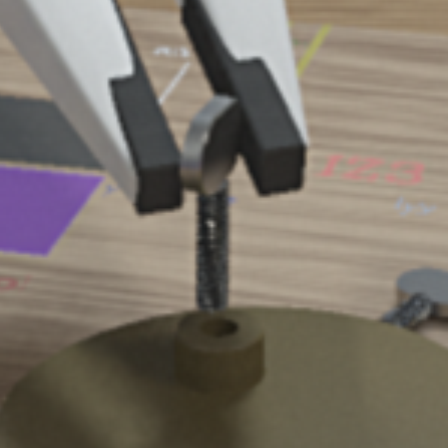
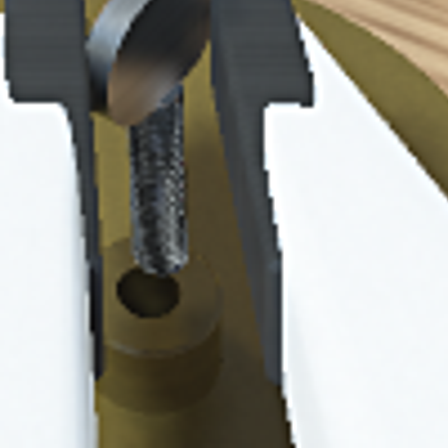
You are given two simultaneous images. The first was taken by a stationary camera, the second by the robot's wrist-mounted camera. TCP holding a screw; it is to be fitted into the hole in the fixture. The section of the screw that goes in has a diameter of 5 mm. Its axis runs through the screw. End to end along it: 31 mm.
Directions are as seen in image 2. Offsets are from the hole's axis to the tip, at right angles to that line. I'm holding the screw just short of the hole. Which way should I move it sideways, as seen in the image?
Left.
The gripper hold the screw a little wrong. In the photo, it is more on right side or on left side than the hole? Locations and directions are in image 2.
Right side
